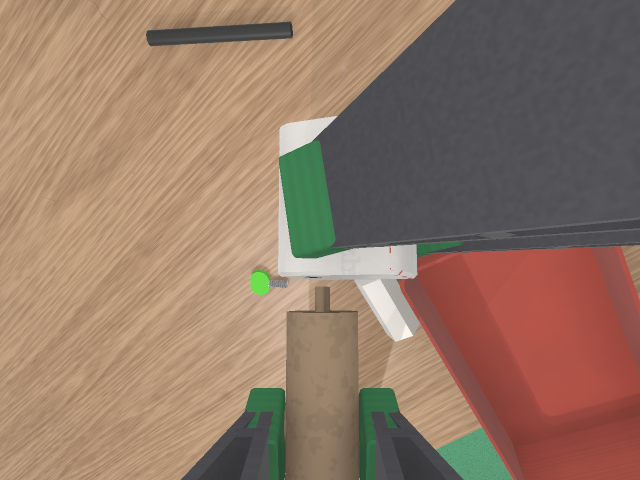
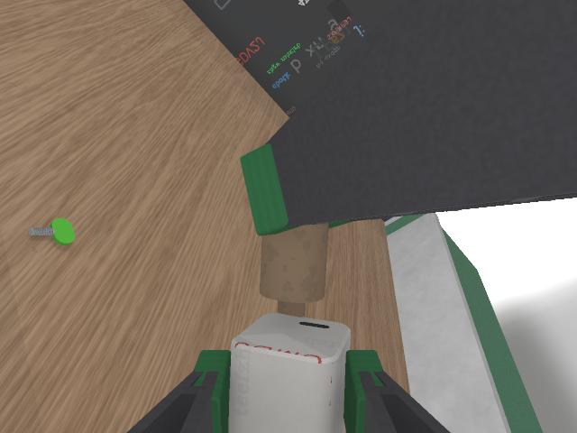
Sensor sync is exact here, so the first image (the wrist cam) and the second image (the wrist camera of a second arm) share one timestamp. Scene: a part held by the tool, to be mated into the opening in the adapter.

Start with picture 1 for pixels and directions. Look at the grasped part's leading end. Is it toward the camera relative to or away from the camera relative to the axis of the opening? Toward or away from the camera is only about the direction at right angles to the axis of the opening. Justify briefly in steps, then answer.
Picture 1: tip at (322, 286), opening at (313, 277)
Picture 2: tip at (290, 314), opening at (314, 325)
Let g be the gap along the axis, d the offset away from picture 1's camera, and s the offset to the right in picture 1
s ≈ 2.1 mm
In picture 1 it looks 2.1 mm out along the axis: 1.0 g + 0.04 d = 2.1
In picture 2 it looks -6.4 mm across the axis (right is positive): -0.83 d - 0.55 s = -6.4
Solving: g = 1.8 mm, d = 6.3 mm
Answer: Away

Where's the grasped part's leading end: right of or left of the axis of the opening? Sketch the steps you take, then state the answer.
Tip at (322, 286), opening at (313, 277)
Gap along the axis ≈ 1.9 mm
Pushed straight in, it lands at (322, 278)
Its miss has a component of 9.3 px right
Scale that way ≈ 4.48 px/mm
Offset = 9.3 / 4.48 = 2.1 mm
Answer: Right

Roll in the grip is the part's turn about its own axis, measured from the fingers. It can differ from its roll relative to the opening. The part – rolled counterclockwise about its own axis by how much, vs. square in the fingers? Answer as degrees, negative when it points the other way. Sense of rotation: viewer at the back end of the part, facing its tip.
13

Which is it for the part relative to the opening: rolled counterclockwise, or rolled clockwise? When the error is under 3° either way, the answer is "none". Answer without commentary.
Clockwise
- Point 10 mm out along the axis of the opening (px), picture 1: (313, 324)
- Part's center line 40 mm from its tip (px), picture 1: (322, 470)
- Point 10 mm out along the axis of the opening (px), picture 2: (316, 287)
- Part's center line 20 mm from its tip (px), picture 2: (294, 240)
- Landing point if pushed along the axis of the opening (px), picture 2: (290, 320)

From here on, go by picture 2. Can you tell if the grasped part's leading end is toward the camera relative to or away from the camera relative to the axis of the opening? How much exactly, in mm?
Away, 2.0 mm

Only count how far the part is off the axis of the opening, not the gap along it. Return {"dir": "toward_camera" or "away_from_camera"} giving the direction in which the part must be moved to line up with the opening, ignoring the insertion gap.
{"dir": "toward_camera"}
